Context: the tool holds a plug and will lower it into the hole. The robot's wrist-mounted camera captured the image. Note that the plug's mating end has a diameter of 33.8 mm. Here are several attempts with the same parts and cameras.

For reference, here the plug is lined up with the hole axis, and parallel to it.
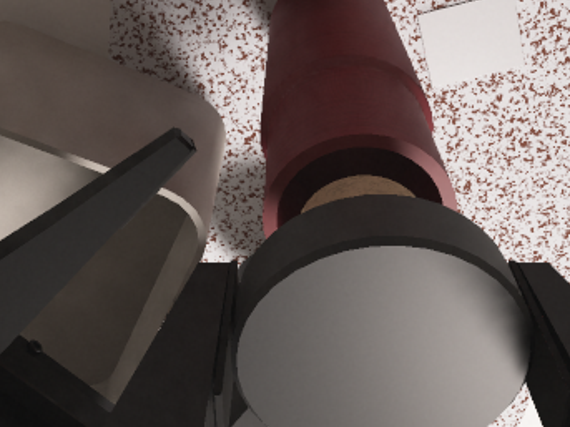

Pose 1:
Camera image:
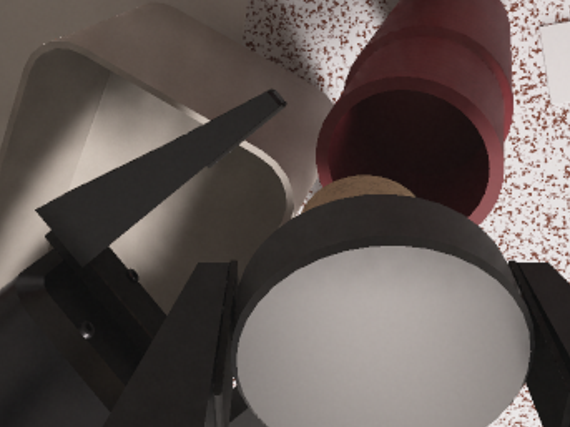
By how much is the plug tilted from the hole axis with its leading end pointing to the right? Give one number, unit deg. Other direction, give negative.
-18

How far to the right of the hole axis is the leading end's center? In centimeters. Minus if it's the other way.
-0.41

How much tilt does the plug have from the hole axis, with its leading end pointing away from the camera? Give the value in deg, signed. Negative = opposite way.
-1

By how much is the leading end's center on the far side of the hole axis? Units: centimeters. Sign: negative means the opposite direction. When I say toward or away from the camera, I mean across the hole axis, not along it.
0.98

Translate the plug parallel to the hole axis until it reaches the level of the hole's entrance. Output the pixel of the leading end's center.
[374, 196]

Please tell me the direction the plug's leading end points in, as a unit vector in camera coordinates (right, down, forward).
[0.00, -0.42, 0.91]

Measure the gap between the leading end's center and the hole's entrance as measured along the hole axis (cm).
1.50 cm

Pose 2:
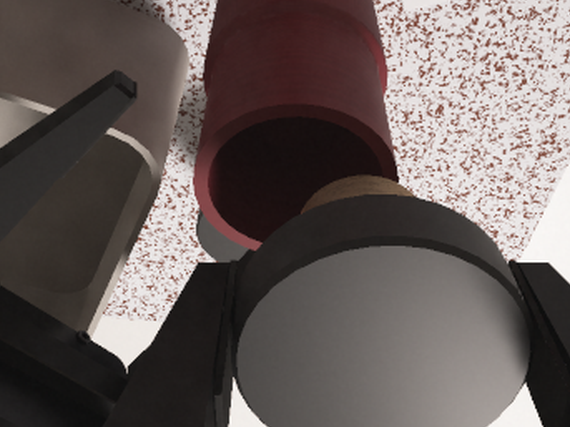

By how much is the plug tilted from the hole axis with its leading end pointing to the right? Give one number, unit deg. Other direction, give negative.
-1

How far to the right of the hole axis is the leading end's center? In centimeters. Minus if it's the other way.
1.26

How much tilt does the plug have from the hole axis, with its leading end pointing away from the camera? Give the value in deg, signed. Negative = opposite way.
10

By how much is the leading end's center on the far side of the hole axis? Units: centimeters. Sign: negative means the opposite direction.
1.06

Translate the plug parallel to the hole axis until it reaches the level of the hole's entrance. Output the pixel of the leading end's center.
[360, 222]

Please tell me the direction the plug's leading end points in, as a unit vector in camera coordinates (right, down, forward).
[0.00, -0.42, 0.91]

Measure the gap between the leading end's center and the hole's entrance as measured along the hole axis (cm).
0.24 cm

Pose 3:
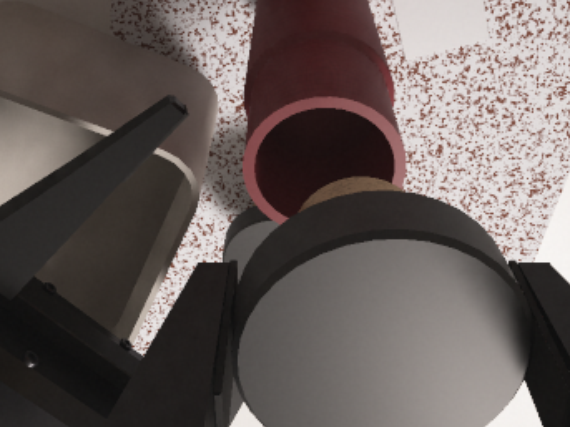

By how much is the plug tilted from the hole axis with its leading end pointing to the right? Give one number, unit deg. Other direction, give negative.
-2

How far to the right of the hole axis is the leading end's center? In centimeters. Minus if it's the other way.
0.58

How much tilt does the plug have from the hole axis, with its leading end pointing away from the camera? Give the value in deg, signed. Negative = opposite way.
4

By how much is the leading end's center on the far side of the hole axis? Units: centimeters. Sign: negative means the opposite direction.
-0.39

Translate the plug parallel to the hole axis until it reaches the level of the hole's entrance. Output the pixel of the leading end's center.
[346, 153]

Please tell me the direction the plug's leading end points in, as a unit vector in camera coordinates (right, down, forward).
[-0.03, -0.39, 0.92]

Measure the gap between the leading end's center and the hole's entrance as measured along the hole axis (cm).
3.01 cm

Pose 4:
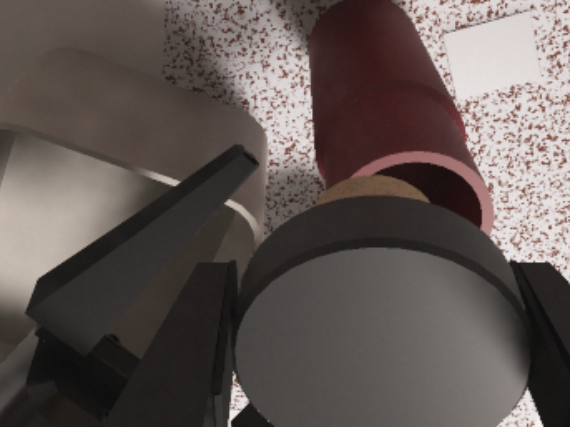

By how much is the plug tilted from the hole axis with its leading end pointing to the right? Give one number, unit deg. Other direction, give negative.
4

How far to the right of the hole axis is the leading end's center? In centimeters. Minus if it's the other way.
-0.85

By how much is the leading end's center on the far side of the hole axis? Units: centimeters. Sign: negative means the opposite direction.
-1.81

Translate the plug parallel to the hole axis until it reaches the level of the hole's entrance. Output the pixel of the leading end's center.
[361, 168]

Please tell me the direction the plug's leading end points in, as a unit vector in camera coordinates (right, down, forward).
[0.08, -0.43, 0.90]

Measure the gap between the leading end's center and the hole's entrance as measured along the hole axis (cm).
2.38 cm

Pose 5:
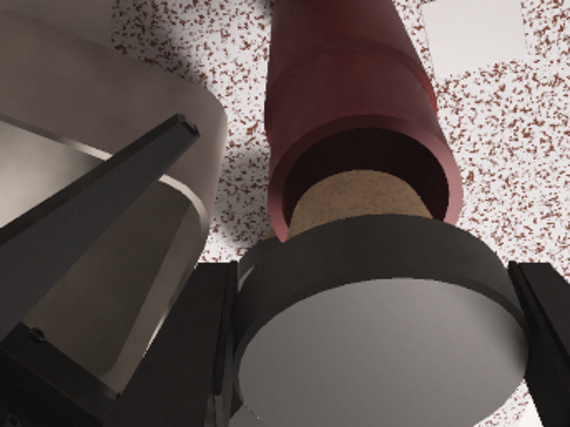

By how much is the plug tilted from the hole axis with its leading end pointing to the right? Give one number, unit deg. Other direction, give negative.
0

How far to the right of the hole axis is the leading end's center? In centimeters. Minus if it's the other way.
-0.21

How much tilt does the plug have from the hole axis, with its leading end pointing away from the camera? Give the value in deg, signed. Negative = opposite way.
-9

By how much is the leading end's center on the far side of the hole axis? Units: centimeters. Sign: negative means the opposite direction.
0.07

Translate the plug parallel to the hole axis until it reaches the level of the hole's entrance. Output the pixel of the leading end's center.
[355, 206]

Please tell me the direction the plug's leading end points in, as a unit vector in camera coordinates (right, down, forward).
[-0.03, -0.55, 0.83]

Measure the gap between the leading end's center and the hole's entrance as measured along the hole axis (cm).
0.50 cm

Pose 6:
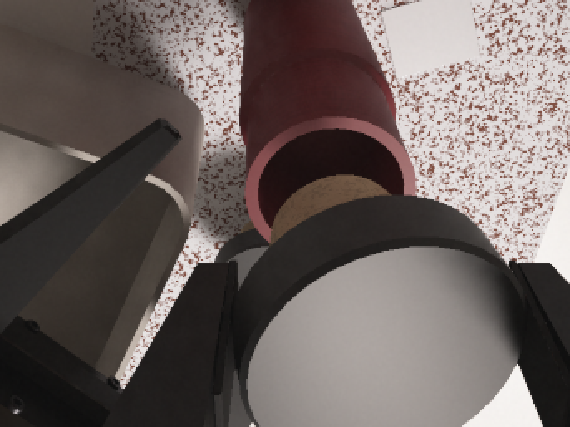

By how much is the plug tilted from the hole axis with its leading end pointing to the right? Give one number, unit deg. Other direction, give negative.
-9

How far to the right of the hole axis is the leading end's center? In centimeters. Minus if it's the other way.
-0.07

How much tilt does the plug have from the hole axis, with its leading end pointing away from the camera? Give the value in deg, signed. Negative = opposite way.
-2

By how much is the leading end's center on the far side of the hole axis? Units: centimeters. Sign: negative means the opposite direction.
-0.58

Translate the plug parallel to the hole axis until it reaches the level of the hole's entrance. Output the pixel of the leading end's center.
[324, 173]

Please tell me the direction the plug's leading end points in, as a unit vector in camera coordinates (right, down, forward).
[-0.20, -0.43, 0.88]

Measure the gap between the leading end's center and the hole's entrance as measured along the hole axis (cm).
2.18 cm

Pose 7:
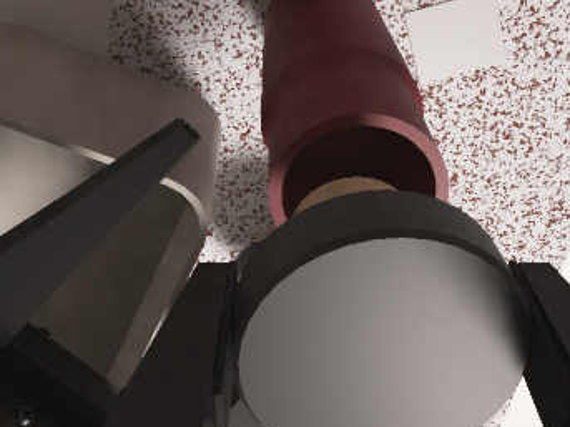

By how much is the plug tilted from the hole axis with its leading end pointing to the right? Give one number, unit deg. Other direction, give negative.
-2

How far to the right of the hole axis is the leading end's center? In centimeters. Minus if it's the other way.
-0.30

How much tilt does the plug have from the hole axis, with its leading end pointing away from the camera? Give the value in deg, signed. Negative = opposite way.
1

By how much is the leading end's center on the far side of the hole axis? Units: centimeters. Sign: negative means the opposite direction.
-0.08

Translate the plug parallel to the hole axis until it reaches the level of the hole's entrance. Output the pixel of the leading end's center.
[345, 194]

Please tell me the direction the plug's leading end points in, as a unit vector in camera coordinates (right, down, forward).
[-0.07, -0.38, 0.92]

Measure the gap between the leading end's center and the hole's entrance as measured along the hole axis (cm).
1.46 cm
